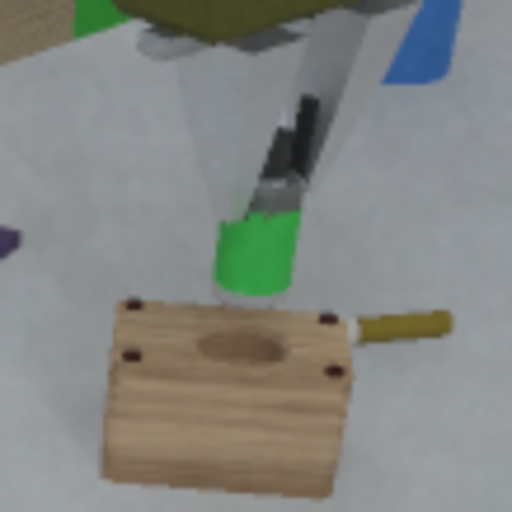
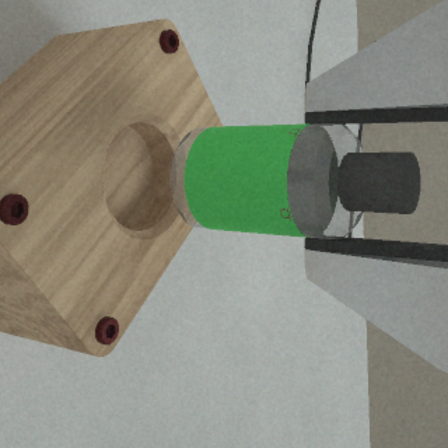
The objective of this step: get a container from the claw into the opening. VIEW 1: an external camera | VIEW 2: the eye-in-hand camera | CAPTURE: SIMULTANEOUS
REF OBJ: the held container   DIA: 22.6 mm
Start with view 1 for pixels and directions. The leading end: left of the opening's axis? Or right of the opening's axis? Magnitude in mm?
0 mm

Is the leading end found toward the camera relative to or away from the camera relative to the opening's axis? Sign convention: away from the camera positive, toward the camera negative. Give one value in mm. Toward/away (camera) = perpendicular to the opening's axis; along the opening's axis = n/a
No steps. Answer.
0

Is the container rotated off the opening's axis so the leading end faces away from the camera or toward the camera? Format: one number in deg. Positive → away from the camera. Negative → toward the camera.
0.0
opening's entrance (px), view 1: (241, 343)
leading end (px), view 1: (248, 297)
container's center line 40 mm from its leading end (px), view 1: (268, 165)
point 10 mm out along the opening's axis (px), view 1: (246, 312)
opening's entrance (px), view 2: (148, 176)
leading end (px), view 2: (196, 177)
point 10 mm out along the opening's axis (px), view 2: (181, 177)
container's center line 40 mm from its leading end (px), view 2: (363, 181)
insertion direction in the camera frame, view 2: [-0.83, 0.00, 0.56]
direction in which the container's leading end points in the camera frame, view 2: [-0.83, 0.00, 0.56]
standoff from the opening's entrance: 14 mm
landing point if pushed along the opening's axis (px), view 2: (148, 176)
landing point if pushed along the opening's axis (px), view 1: (241, 343)
